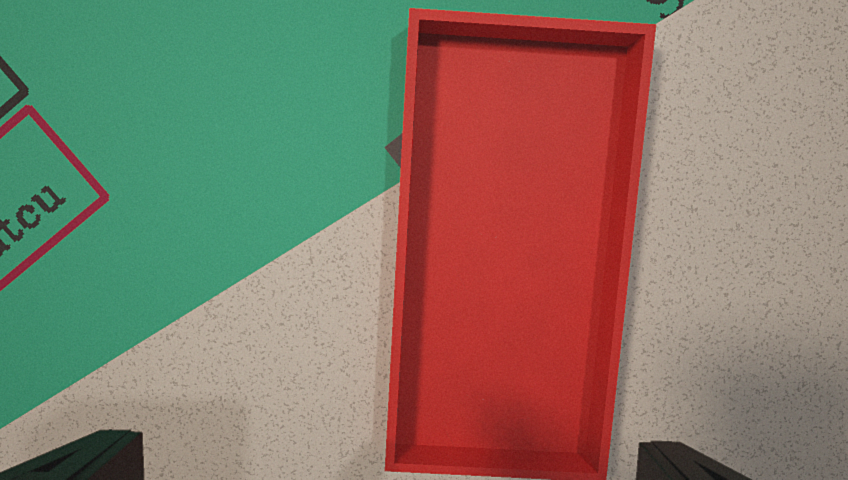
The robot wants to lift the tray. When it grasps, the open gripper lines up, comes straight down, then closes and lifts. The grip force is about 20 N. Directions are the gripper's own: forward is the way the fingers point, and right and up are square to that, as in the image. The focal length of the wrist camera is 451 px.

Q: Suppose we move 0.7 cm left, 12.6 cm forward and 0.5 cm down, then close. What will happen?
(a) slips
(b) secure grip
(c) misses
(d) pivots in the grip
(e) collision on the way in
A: b

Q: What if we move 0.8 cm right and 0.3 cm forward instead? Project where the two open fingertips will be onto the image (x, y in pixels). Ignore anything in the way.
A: (203, 462) and (668, 472)

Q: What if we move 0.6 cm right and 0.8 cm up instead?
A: (182, 430) and (674, 440)

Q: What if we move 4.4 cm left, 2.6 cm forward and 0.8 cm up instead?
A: (11, 360) and (379, 368)

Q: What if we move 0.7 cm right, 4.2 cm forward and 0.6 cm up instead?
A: (272, 350) and (584, 357)

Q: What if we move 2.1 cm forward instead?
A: (206, 409) and (587, 417)

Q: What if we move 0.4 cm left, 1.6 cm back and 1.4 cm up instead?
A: (32, 450) and (668, 463)
